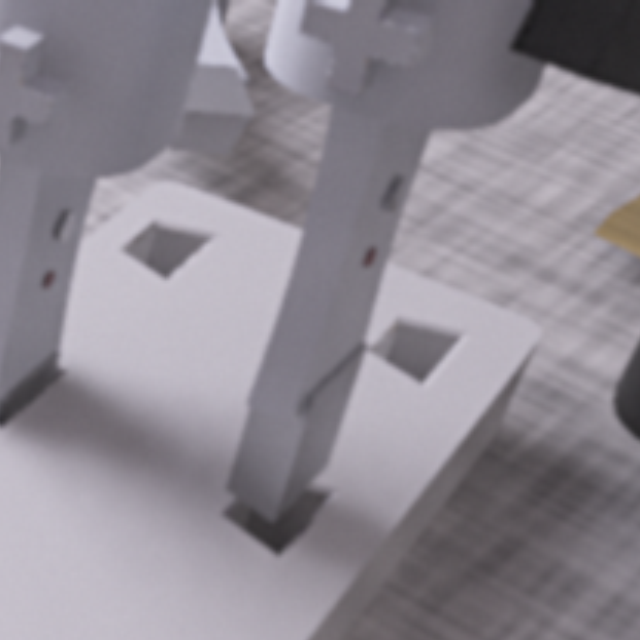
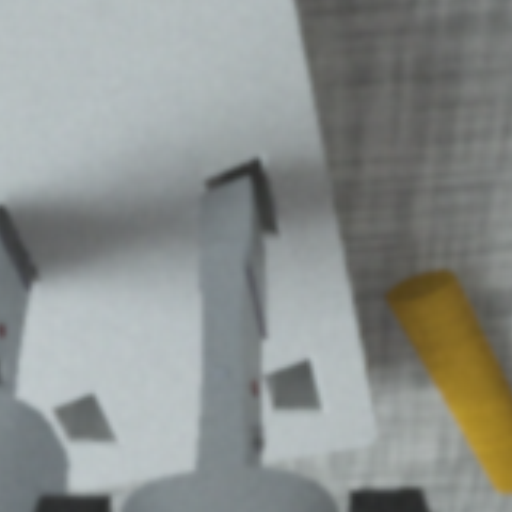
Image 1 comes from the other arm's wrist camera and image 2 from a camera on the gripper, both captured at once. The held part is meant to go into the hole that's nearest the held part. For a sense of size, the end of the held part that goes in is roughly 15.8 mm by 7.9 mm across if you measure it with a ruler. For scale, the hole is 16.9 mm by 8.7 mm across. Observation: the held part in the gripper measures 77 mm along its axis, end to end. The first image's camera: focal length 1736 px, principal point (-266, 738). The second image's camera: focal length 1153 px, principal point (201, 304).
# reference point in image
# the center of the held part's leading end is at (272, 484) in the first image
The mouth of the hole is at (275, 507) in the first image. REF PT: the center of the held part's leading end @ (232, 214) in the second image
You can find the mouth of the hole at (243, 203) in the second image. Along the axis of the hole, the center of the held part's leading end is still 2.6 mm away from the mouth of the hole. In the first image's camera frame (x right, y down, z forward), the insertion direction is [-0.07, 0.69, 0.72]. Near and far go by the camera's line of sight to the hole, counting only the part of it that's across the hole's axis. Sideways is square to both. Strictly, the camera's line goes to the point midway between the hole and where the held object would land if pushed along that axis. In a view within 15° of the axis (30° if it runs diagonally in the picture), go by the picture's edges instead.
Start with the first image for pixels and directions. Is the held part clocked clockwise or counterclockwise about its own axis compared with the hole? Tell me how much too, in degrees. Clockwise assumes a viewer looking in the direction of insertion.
Clockwise, 2°
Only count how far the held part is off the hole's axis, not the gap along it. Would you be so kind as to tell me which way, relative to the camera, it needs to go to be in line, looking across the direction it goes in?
Toward the camera
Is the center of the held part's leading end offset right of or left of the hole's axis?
Left
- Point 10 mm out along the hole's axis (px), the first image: (299, 445)
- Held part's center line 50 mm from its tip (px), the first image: (388, 112)
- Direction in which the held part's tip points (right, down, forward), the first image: [-0.03, 0.71, 0.71]
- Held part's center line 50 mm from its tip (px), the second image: (233, 495)
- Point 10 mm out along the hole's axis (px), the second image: (246, 249)
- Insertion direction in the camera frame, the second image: [-0.03, -0.75, 0.66]
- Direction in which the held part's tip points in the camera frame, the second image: [0.02, -0.76, 0.65]
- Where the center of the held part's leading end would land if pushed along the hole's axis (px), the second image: (231, 202)
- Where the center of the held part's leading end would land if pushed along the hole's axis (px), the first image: (266, 500)
